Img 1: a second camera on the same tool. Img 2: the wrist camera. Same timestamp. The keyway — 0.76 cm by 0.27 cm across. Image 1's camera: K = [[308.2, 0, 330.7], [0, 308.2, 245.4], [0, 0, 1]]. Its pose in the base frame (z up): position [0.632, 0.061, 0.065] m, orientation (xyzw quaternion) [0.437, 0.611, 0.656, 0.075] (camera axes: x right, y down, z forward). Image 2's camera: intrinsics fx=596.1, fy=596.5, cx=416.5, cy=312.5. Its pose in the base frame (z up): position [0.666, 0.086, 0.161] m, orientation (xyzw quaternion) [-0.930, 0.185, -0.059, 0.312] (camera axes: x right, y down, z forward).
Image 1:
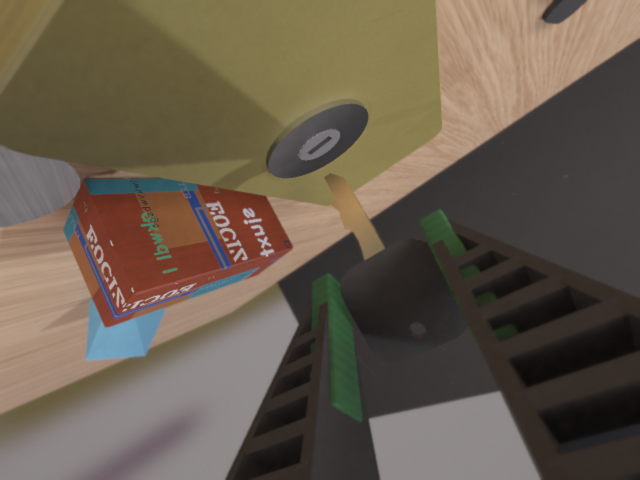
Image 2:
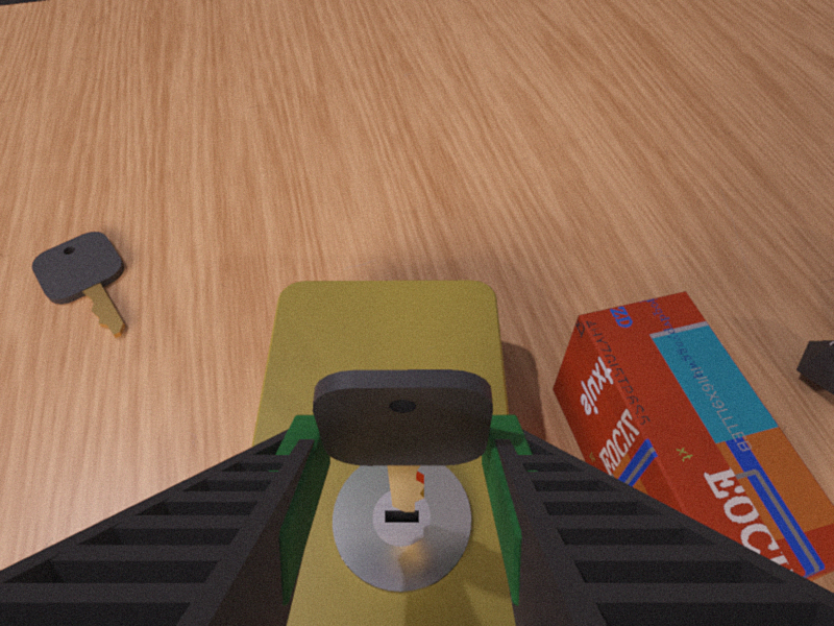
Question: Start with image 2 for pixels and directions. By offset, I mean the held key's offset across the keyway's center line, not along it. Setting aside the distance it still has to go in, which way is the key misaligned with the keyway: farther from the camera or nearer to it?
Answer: Nearer

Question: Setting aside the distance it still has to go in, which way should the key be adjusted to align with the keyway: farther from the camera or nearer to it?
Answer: Farther

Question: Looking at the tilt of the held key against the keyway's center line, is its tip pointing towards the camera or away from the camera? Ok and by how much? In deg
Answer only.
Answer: 1 deg towards

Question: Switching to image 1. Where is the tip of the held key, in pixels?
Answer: (328,175)

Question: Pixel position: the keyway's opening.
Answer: (319,145)

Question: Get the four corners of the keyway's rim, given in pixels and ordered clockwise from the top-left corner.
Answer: (306,152), (328,135), (332,138), (310,154)

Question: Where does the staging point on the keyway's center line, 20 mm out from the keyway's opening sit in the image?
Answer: (355,207)

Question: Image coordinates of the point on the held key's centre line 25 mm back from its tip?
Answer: (375,256)

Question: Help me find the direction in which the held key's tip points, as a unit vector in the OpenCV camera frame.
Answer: [-0.49, -0.86, 0.12]

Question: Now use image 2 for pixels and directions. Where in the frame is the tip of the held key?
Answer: (409,506)

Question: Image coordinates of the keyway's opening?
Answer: (401,516)

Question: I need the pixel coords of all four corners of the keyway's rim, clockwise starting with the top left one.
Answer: (384,510), (418,510), (418,522), (384,522)

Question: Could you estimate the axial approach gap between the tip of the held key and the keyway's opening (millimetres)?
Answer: 8.7

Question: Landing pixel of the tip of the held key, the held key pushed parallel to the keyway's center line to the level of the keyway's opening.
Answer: (410,520)

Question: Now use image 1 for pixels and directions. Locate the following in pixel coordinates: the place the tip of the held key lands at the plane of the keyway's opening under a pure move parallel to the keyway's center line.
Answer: (312,148)
